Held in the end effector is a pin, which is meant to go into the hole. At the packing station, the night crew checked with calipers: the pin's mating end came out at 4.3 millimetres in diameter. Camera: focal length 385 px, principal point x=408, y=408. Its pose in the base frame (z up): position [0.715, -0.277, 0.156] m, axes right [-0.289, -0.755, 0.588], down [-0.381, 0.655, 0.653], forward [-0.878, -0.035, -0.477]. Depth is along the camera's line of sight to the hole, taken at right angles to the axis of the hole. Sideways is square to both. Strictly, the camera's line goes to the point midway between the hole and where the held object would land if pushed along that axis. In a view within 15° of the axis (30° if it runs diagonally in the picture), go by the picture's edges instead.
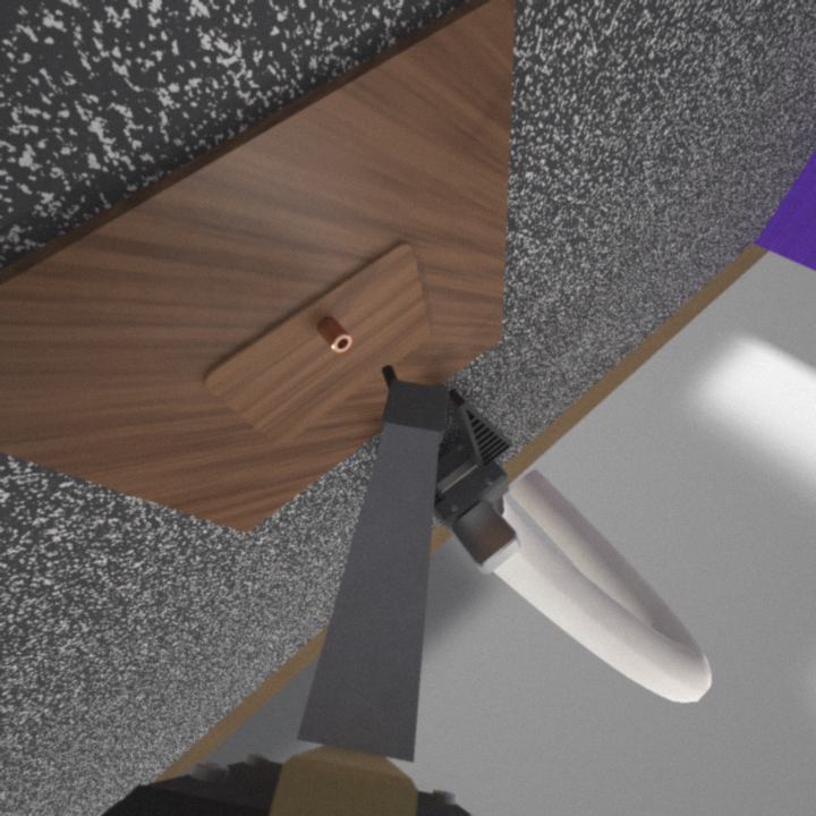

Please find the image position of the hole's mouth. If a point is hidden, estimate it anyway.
x=342, y=343
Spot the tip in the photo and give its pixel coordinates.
x=387, y=369
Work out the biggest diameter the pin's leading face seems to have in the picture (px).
12 px
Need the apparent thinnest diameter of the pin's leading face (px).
8 px
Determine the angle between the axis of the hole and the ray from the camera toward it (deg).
48°
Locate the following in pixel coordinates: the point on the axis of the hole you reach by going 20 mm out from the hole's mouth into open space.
x=371, y=376
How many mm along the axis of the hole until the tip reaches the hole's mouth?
20.5 mm
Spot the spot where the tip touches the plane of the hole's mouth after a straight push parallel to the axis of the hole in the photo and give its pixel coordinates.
x=357, y=336
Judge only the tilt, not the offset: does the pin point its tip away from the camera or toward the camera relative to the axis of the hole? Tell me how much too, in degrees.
Can't tell exactly from this view: somewhere between 11° toward and 20° away. I'd look again from closer, or from another side.
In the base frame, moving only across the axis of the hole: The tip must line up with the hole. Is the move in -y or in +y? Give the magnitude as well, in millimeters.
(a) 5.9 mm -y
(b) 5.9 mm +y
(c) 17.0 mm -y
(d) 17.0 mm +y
b
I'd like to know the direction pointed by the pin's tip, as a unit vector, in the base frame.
[-0.15, -0.29, -0.94]
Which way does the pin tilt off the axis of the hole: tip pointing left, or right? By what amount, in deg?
Right, 17°
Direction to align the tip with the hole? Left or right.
Left
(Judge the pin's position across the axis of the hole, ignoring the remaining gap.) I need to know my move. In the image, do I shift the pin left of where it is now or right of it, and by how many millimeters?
Left of it, 5.8 mm
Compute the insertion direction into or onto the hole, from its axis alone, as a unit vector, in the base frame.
[0.00, 0.00, -1.00]
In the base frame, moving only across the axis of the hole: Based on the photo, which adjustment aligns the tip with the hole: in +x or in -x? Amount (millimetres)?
+x, 2.2 mm
